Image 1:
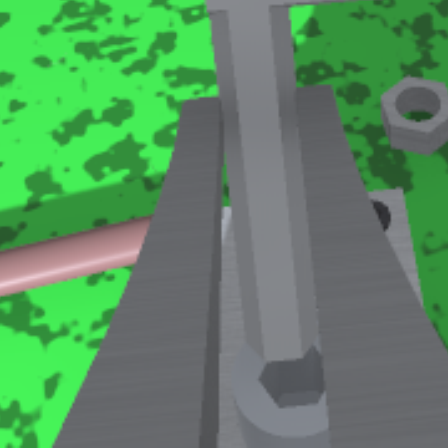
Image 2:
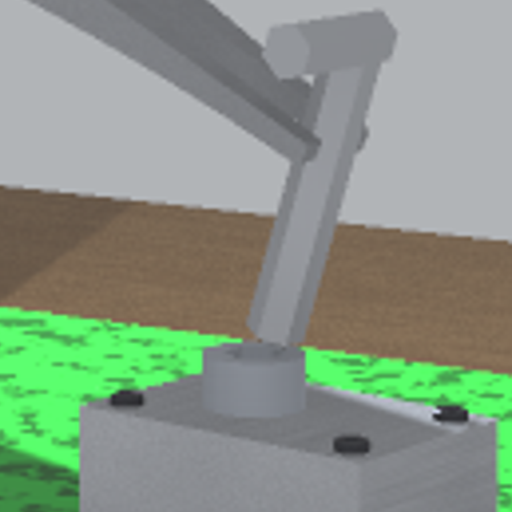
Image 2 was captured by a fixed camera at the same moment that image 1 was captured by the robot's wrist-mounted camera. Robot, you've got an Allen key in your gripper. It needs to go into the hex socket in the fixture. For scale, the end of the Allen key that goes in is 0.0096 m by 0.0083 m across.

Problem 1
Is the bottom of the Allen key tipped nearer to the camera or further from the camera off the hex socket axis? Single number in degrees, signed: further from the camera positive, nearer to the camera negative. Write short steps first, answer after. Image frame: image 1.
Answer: Bottom at (282, 342)
30 mm back along its center line: (262, 143)
If it were straight, that would be at (263, 197)
The difference has a component of 62.7 px further from the camera
At about 6.59 px/mm, that's 62.7 / 6.59 = 9.5 mm
Its top leans asin(9.5 / 30) = 18° that way, so its bottom points nearer to the camera
Answer: -18
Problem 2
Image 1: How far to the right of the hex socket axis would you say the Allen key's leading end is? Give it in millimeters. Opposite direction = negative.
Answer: -1.2
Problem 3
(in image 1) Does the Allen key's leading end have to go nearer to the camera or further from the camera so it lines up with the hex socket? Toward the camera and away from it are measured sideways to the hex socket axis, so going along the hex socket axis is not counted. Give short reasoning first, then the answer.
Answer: Image 1: bottom at (282, 342), hex socket at (295, 375)
Image 2: bottom at (273, 336), hex socket at (253, 352)
Let g be the gap along the axis, d the offset away from image 1's camera, and s the offset to the right in image 1
s ≈ -1.2 mm
In image 1 it looks 4.2 mm out along the axis: 0.51 g + 0.86 d + 0.01 s = 4.2
In image 2 it looks 2.7 mm out along the axis: 0.98 g - 0.12 d - 0.17 s = 2.7
Solving: g = 2.9 mm, d = 3.2 mm
Answer: Nearer
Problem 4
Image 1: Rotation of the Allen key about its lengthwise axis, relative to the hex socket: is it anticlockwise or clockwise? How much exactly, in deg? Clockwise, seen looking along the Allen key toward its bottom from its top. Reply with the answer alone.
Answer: 0°
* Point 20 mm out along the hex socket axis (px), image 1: (284, 284)
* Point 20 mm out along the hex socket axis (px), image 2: (254, 231)
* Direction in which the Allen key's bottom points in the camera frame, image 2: [-0.23, 0.95, 0.22]
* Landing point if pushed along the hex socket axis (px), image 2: (273, 354)
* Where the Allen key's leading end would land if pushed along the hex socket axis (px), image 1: (284, 354)
